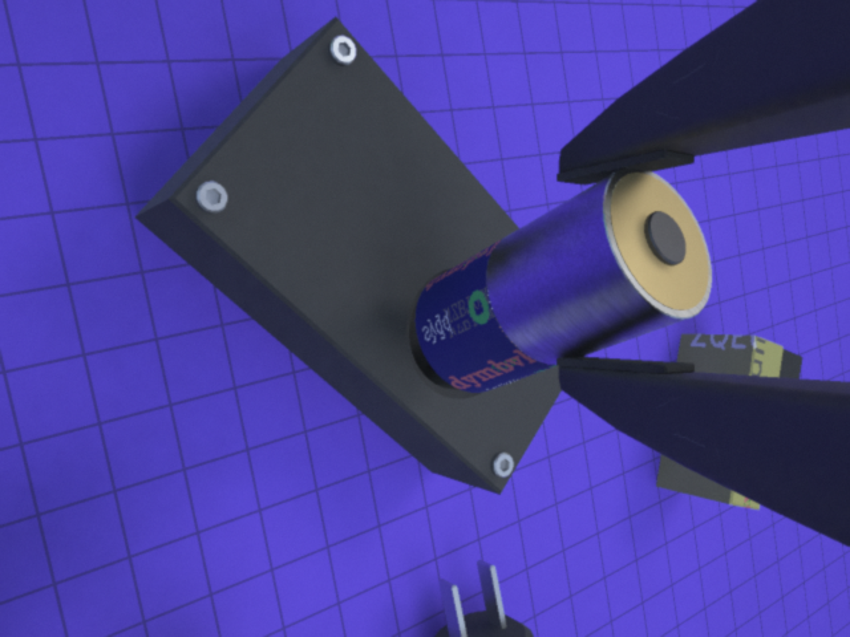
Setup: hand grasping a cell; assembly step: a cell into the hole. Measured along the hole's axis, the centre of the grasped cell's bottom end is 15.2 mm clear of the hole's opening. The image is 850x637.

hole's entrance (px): x=462, y=332
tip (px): x=465, y=332
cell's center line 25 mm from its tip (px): x=549, y=292
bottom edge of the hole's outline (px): x=460, y=390
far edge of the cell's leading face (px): x=510, y=335
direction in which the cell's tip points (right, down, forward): [-0.57, 0.31, 0.76]
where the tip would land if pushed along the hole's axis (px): x=425, y=331
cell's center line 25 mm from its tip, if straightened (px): x=546, y=335
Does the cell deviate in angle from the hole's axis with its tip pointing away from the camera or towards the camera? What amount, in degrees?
4.1° towards
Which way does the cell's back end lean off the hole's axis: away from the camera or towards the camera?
away
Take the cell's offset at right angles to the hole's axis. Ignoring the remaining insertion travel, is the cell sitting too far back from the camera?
No.
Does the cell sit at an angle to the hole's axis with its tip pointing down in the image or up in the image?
down
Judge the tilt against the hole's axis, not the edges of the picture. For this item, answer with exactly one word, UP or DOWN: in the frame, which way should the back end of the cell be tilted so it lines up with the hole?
DOWN
